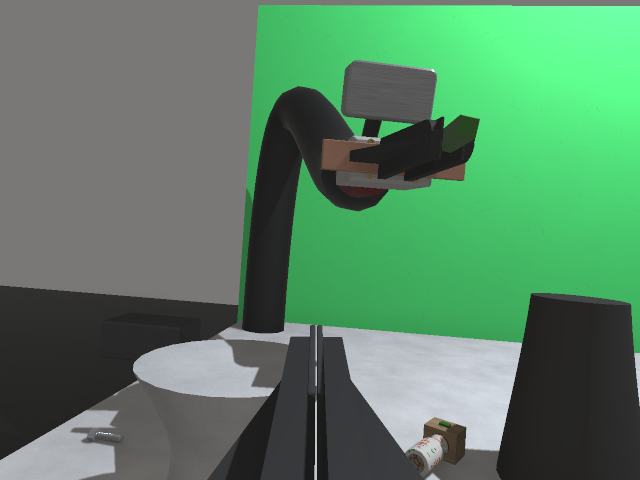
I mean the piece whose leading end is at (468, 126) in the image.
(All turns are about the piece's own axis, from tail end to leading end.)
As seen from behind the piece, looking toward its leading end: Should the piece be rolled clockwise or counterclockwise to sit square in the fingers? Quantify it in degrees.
9° clockwise
